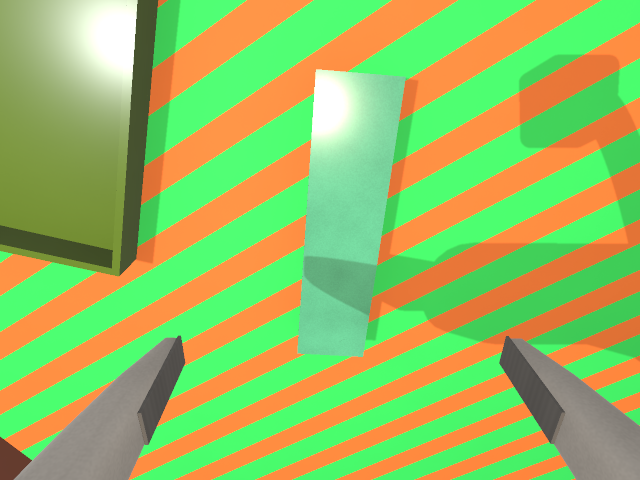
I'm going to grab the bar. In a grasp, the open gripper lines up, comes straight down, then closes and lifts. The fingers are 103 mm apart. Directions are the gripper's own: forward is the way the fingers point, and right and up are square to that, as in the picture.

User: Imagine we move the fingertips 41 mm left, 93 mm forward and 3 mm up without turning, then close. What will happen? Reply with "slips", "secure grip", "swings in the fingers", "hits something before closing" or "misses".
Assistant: hits something before closing
